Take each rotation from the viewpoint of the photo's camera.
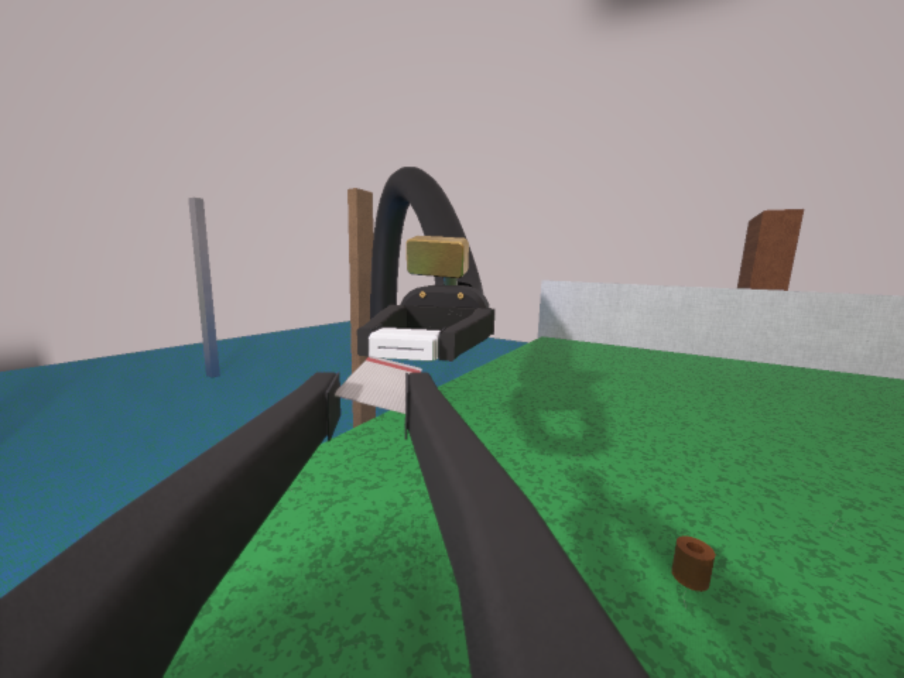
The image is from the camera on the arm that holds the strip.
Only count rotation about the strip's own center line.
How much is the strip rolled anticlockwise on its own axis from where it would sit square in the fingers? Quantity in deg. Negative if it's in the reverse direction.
-13
